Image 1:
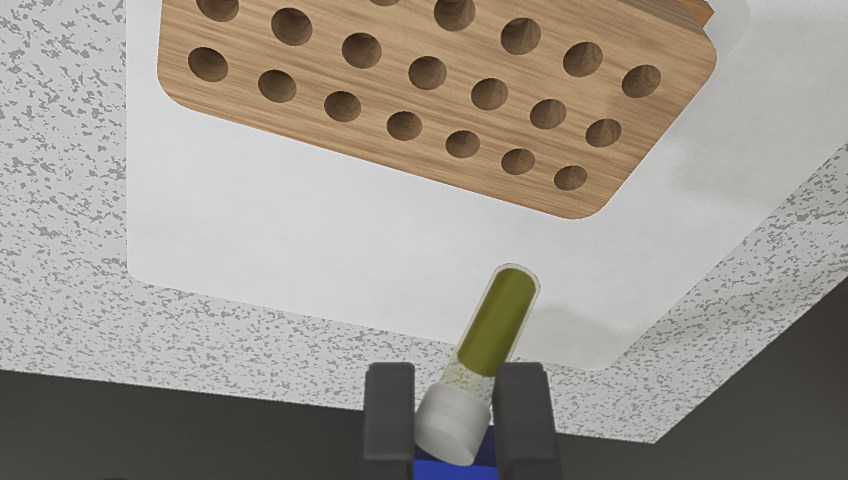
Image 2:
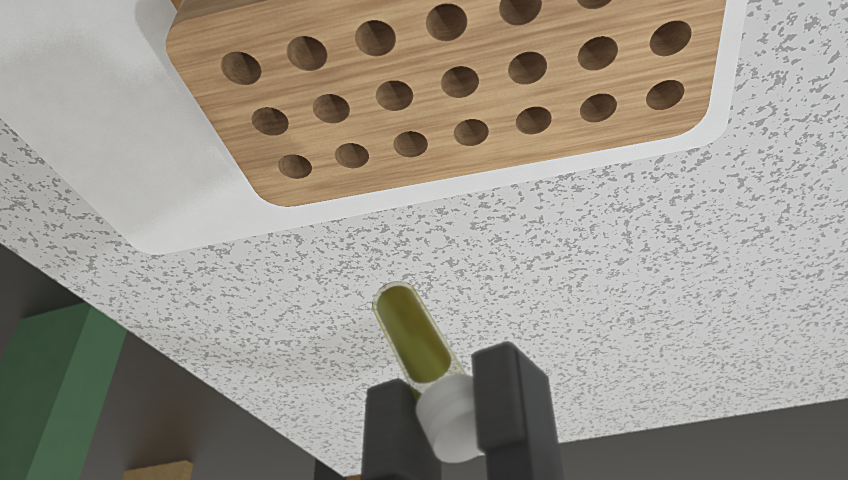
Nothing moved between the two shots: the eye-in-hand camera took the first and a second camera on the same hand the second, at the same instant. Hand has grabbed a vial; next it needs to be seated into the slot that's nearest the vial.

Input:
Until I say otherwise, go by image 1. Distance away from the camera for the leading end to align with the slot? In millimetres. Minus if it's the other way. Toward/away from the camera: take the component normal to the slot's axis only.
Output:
1

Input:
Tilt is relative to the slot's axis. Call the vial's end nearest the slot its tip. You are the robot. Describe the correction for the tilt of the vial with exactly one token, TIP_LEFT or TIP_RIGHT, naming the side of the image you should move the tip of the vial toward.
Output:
TIP_LEFT

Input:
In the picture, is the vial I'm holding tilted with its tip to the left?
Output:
No

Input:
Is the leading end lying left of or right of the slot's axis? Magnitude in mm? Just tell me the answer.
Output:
Right, 1 mm
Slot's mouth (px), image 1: (489, 94)
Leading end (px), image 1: (518, 278)
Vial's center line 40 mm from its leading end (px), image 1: (449, 423)
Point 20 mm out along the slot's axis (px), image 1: (494, 131)
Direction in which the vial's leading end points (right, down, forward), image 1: [0.43, -0.69, 0.58]
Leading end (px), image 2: (393, 298)
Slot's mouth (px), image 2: (394, 96)
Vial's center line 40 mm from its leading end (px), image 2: (458, 417)
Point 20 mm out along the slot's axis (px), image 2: (394, 136)
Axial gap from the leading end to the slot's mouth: 79 mm
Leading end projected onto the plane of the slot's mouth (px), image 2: (394, 97)
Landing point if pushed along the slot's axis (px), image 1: (491, 92)
